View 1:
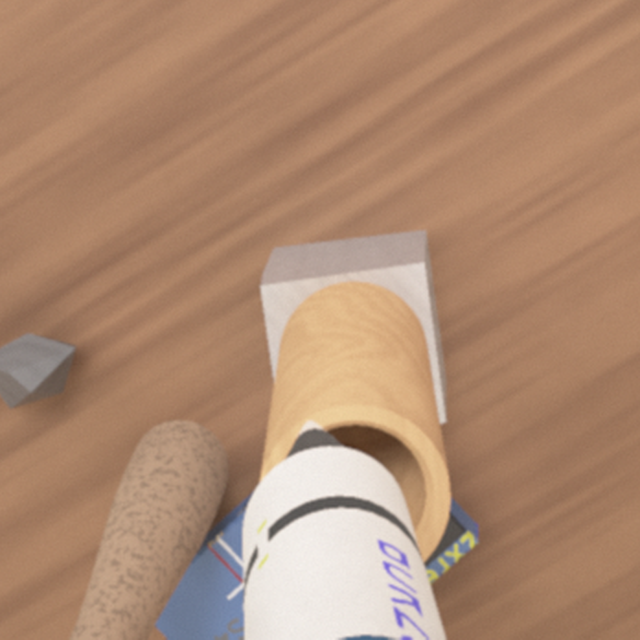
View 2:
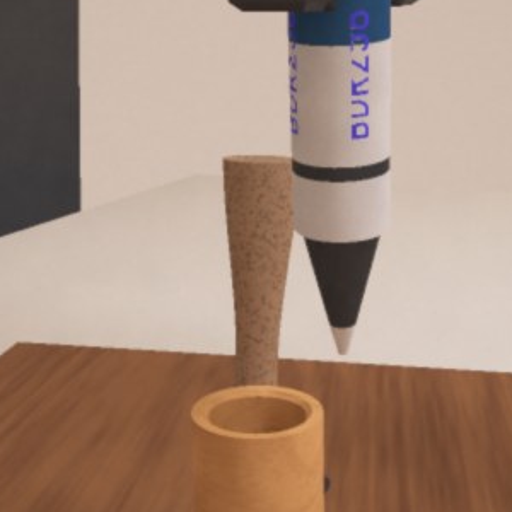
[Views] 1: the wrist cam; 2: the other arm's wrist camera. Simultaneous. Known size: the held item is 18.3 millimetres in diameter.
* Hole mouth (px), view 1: [354, 498]
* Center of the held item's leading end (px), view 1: [310, 427]
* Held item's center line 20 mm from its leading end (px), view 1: [321, 499]
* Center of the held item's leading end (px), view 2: [342, 353]
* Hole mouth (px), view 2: [257, 410]
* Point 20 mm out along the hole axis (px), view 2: [255, 320]
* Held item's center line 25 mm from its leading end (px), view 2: [341, 236]
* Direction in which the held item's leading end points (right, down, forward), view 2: [0.04, 0.93, 0.37]
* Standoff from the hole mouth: 15.2 mm
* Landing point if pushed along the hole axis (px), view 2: [342, 422]
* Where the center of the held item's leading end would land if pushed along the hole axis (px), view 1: [314, 379]
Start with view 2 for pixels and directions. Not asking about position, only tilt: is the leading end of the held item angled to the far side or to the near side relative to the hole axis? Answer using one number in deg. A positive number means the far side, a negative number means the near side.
+5.9
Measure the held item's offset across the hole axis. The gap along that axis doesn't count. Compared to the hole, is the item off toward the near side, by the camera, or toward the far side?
Toward the near side, 6.2 mm.
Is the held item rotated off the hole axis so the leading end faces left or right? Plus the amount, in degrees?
1.3° right
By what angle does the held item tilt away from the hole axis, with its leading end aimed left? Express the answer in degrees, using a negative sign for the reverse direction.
-1.3
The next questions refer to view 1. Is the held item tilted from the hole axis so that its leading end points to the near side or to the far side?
Far side
